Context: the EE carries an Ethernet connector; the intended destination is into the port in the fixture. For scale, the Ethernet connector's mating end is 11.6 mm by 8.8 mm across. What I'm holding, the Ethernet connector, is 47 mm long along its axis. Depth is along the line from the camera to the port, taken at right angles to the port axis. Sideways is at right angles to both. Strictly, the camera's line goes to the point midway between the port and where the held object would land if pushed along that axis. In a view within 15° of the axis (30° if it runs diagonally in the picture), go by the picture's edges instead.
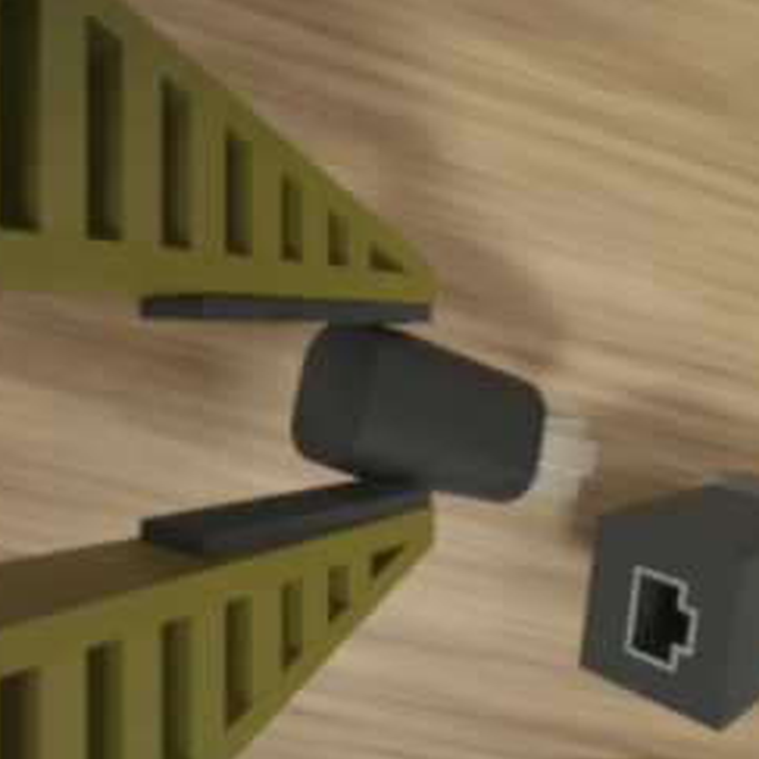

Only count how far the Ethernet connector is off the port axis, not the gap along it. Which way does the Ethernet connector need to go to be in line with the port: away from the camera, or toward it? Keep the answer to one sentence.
It needs to go toward the camera.
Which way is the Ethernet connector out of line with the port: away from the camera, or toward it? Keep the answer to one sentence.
It is out of line away from the camera.
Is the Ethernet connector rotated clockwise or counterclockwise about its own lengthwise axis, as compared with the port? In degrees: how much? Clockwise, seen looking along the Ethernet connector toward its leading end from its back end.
8° counterclockwise
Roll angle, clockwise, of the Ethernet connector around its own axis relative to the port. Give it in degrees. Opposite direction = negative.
-8
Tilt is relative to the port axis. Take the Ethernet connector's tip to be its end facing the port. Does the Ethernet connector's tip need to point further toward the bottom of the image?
No
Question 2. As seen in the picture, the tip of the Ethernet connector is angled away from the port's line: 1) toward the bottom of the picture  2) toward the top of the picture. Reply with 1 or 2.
1
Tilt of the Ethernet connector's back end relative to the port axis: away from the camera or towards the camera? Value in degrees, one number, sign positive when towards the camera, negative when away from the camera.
+8
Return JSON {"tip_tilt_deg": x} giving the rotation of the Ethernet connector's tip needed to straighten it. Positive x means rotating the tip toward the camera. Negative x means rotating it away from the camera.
{"tip_tilt_deg": 8}
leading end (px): (564, 457)
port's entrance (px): (655, 618)
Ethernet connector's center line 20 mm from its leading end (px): (485, 434)
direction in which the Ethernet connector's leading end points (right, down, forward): [0.58, 0.26, 0.77]
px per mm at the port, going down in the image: 7.2
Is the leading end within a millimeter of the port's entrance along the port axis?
no
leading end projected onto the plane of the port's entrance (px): (590, 452)
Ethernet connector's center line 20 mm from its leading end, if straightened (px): (477, 471)
